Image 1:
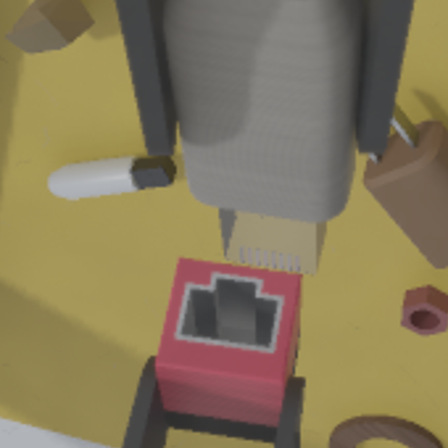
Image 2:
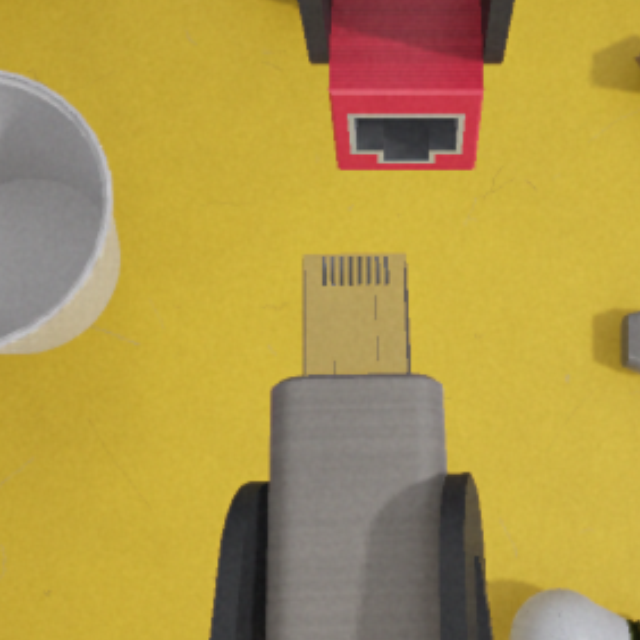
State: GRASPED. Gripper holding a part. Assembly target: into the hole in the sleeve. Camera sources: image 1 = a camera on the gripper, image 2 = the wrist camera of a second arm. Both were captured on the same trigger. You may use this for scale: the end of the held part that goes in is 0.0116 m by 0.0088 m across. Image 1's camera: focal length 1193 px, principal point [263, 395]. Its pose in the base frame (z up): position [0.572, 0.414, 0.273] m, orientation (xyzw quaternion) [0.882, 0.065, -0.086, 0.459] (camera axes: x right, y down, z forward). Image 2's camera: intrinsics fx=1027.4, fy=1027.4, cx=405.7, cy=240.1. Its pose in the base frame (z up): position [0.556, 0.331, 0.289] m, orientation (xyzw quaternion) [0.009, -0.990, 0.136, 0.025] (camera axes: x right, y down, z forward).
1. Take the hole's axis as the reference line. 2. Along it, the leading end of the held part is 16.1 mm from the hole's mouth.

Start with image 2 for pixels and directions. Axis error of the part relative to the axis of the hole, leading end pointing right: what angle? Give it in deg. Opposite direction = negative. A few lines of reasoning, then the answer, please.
Leading end at [354, 264]
30 mm back along its center line: [359, 530]
If it were straight, that would be at [347, 528]
The difference has a component of 11.3 px right
At about 9.77 px/mm, that's 11.3 / 9.77 = 1.2 mm
Its rear end leans asin(1.2 / 30) = 2° that way, so its leading end points left
So: -2
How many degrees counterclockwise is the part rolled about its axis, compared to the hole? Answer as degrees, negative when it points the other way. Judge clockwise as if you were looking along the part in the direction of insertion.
-3
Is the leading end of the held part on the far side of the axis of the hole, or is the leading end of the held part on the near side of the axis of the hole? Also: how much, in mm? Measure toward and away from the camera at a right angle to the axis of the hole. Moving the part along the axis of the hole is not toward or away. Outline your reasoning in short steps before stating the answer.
Image 2: leading end at [354, 264], hole at [406, 134]
Image 1: leading end at [276, 246], hole at [229, 317]
Let g be the gap along the axis, d the offset away from image 2's camera, and s the offset to the right in image 2
s ≈ -5.9 mm
In image 2 it looks 14.9 mm out along the axis: 0.84 g + 0.55 d + 0.02 s = 14.9
In image 1 it looks 8.4 mm out along the axis: 0.46 g + 0.86 d + 0.24 s = 8.4
Solving: g = 16.0 mm, d = 2.8 mm
So: Far side, 2.8 mm
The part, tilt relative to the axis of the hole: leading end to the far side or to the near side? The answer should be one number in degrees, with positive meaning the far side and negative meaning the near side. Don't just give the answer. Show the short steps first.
Leading end at [354, 264]
30 mm back along its center line: [359, 530]
If it were straight, that would be at [347, 528]
The difference has a component of 1.7 px to the far side
At about 2.05 px/mm, that's 1.7 / 2.05 = 0.8 mm
Its rear end leans asin(0.8 / 30) = 2° that way, so its leading end points to the near side
So: -2
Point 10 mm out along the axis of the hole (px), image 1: [227, 282]
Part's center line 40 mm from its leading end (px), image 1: [262, 19]
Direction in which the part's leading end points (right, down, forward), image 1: [0.04, 0.43, 0.90]
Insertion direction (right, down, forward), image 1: [0.01, 0.40, 0.92]
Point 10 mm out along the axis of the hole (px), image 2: [406, 207]
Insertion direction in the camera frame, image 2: [0.00, -0.89, 0.46]
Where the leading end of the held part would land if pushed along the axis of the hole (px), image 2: [357, 146]
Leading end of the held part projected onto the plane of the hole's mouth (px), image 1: [275, 306]
